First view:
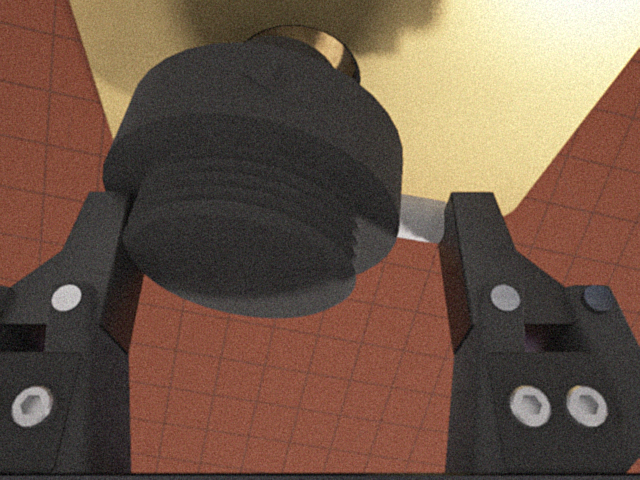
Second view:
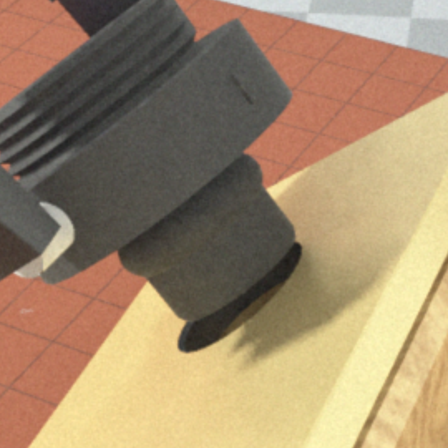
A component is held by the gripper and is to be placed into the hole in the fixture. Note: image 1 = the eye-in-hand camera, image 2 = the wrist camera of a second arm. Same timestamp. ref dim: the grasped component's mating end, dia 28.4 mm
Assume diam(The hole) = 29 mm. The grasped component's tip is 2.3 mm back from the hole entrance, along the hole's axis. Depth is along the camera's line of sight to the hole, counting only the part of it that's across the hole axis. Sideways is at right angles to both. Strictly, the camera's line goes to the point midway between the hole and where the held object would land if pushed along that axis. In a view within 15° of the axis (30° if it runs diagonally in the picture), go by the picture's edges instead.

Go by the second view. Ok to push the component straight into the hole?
No. Tilt the component's tail end 3 degrees left and 4 degrees toward the camera, pivoting on its tip. Shift the component 2.5 mm left and 1.6 mm toward the camera. Then push it straight in.
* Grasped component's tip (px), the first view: [283, 84]
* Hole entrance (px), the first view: [295, 80]
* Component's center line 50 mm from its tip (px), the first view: [240, 271]
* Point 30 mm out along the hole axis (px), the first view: [287, 181]
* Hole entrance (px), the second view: [239, 295]
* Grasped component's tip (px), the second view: [239, 276]
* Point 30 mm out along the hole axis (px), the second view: [133, 177]
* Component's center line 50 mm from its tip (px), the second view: [69, 61]
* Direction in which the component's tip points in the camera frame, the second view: [0.57, 0.75, 0.34]
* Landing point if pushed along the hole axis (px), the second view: [247, 285]
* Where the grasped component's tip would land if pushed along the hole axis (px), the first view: [283, 77]
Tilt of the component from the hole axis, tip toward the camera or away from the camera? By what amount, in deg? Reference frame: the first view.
Toward, 1 degree
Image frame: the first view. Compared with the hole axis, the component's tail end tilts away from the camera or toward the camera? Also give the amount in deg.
Away, 1 degree
